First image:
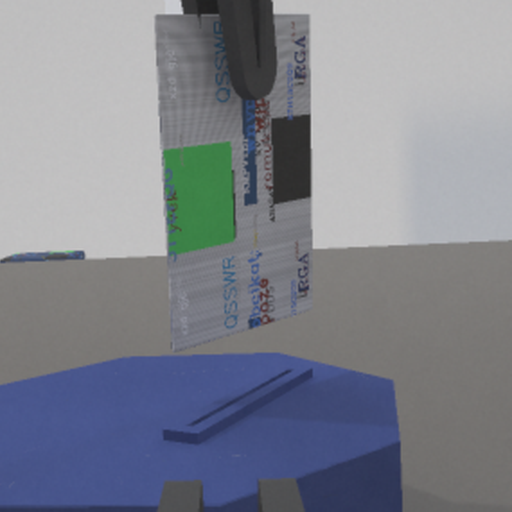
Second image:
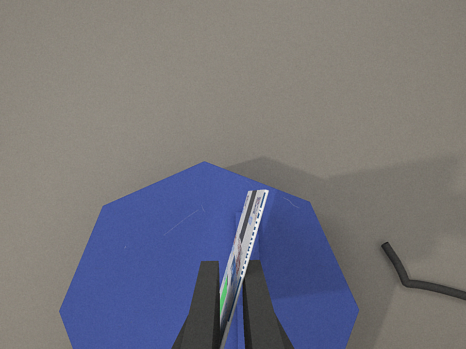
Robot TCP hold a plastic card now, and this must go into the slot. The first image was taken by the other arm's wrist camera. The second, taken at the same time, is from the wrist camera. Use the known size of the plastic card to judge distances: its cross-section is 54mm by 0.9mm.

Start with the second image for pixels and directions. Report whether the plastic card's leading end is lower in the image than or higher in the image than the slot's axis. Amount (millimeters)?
higher, 14.2 mm
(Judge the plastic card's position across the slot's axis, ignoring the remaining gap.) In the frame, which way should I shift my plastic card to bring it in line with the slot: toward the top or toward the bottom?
bottom
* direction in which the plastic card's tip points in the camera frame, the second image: [-0.01, 0.04, 1.00]
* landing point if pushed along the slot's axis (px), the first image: (250, 379)
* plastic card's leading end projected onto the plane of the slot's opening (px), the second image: (233, 251)
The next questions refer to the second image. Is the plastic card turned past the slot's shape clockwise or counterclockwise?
clockwise
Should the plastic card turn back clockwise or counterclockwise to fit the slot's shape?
counterclockwise
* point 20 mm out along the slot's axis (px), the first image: (240, 323)
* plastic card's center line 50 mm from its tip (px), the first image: (241, 153)
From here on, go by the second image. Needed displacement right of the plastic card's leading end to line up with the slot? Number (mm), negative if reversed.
+6.5
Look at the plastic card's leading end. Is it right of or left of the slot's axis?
left
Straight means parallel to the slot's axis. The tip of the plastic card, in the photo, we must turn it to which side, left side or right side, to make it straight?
right
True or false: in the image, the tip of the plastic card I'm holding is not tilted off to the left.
False
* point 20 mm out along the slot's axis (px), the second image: (246, 290)
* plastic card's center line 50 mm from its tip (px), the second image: (232, 277)
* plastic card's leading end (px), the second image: (231, 253)
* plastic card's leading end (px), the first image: (247, 329)
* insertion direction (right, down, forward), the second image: [0.06, 0.10, 0.99]
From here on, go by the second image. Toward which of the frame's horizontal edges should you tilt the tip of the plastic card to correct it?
Toward the bottom edge
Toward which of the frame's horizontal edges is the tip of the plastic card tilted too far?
Toward the top edge
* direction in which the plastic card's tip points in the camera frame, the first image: [0.03, 0.96, 0.27]
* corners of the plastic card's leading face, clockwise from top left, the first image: (176, 350), (307, 310), (309, 310), (178, 351)
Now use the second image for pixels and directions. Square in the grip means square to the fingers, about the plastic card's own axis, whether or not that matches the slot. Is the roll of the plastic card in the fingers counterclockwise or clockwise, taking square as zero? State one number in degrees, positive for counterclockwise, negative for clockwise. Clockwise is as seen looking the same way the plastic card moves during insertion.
-17
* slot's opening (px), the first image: (244, 395)
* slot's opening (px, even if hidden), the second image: (248, 283)
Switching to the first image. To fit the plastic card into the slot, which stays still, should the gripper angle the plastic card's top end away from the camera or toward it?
Angle the top end 5 degrees away from the camera.
